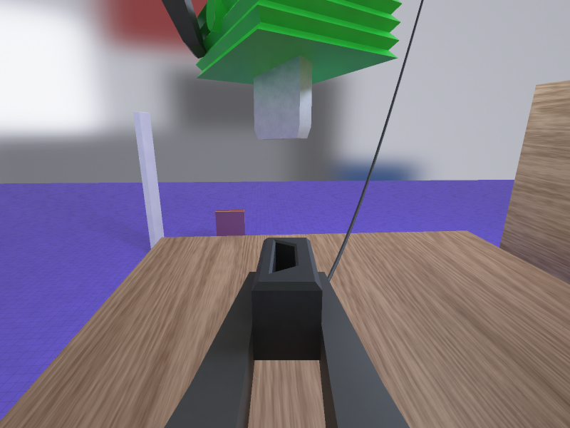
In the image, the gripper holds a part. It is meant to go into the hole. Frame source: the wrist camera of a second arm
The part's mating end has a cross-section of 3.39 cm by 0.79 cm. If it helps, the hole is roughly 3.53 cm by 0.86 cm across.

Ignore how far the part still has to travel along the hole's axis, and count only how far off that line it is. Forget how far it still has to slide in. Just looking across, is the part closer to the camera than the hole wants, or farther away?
closer

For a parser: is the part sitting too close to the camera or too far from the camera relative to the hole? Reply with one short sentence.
It is too close to the camera.

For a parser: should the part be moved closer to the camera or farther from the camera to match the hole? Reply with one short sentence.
It should be moved farther from the camera.
